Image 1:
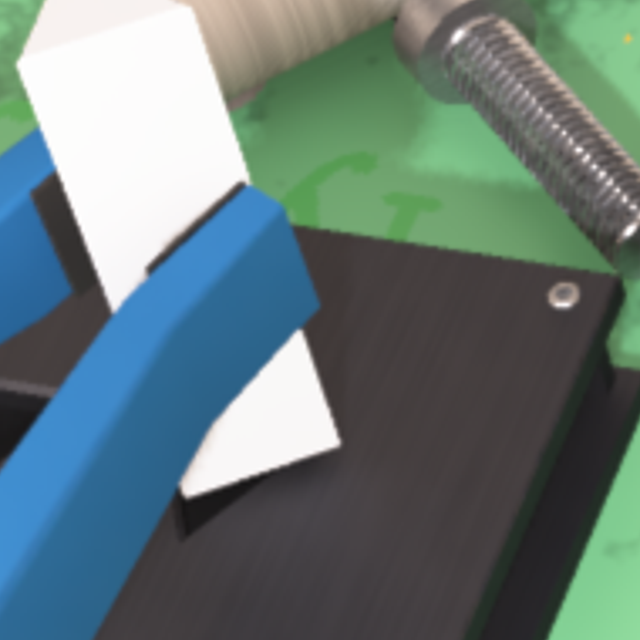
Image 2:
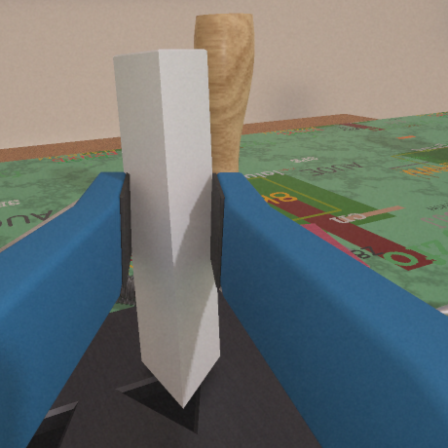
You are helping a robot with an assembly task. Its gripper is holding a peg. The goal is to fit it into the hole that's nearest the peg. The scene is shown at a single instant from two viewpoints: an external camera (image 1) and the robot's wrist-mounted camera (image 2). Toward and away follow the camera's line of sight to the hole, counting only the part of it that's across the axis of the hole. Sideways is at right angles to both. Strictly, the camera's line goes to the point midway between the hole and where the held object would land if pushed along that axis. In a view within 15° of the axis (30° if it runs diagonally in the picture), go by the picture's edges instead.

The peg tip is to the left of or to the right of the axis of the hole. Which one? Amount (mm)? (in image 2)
2.5 mm right

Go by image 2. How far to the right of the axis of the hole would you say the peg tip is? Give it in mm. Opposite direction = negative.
2.5

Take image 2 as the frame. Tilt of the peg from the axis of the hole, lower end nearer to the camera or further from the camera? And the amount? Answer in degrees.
2° nearer

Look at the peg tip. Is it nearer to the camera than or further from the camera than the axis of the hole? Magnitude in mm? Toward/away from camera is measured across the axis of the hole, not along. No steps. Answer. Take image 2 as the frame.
3.7 mm further

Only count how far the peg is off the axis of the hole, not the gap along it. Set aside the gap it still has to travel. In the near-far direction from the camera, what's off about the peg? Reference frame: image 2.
It's too far from the camera.

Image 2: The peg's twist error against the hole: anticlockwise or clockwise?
The twist error is clockwise.

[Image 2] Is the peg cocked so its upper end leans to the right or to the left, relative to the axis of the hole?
left

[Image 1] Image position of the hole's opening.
(220, 460)

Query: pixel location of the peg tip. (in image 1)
(252, 441)

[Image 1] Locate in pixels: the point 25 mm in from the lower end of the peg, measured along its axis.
(202, 303)

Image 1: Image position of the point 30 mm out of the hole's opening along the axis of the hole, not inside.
(158, 304)

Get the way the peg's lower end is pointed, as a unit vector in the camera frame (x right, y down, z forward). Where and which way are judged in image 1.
[0.07, 0.66, 0.75]

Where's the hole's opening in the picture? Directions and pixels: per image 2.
(171, 392)

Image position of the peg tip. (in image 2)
(181, 374)

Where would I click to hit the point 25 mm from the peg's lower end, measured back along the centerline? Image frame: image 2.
(175, 278)

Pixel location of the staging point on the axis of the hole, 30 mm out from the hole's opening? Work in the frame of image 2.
(167, 275)

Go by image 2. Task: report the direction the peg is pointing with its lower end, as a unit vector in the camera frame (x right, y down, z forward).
[0.06, 0.96, 0.26]

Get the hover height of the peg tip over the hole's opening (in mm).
1.7

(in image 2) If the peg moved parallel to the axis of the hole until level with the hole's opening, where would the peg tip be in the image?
(181, 380)

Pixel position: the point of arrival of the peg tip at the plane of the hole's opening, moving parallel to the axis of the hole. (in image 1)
(255, 450)

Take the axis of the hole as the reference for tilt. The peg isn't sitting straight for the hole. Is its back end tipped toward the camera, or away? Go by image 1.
Away

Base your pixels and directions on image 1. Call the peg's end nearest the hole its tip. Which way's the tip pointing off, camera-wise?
Toward the camera.
